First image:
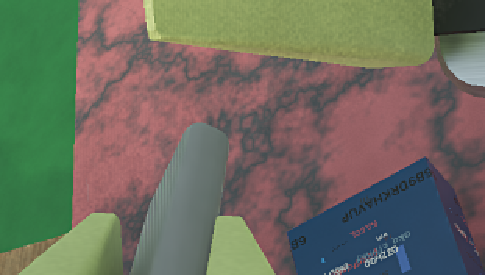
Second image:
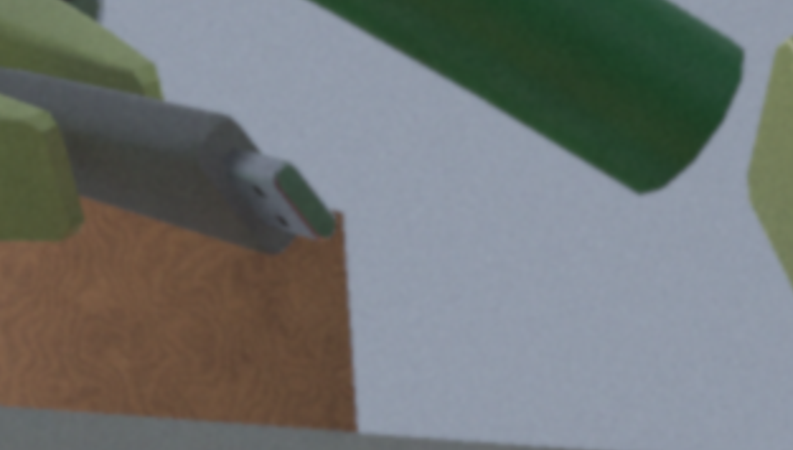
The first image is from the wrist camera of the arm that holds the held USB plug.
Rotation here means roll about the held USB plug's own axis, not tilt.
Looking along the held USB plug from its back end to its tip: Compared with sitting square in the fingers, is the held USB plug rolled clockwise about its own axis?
yes
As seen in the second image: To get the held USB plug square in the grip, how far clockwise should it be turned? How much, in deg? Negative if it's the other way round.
25
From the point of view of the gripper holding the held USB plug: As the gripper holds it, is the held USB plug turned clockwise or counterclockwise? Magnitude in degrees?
clockwise, 25°
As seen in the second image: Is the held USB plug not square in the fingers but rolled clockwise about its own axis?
no
